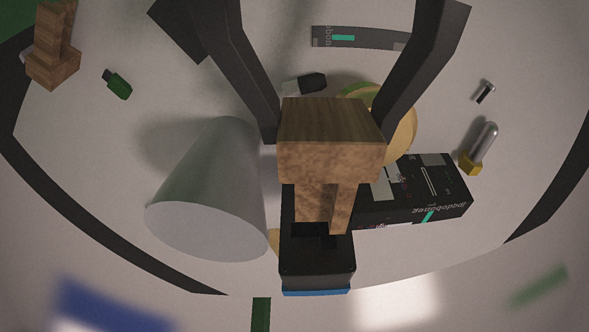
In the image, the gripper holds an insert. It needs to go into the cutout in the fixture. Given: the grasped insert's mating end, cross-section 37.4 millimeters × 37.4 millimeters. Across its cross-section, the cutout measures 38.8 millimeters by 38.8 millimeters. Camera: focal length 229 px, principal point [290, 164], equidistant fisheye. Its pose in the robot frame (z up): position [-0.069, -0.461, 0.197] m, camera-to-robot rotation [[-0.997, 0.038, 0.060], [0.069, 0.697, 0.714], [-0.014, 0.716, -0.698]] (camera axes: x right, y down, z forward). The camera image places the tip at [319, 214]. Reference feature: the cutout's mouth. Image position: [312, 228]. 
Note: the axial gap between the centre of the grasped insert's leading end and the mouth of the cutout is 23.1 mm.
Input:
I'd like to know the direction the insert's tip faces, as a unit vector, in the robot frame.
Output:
[0.04, 0.99, 0.10]
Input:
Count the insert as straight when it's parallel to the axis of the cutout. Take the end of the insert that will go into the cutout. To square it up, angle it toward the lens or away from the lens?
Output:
Away from the lens
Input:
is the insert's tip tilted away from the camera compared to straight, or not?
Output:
no
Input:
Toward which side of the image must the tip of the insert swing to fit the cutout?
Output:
Right
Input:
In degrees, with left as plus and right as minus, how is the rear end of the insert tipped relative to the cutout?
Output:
-2°
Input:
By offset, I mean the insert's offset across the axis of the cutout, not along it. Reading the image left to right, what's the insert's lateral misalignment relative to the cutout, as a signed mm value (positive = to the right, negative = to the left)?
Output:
+4.6 mm
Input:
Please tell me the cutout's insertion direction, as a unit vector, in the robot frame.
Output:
[0.00, 1.00, 0.00]
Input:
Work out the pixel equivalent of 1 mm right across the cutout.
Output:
1.1
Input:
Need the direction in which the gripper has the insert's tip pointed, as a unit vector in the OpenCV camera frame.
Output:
[0.02, 0.77, 0.64]
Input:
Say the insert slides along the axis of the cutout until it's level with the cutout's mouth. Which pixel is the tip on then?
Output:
[318, 228]
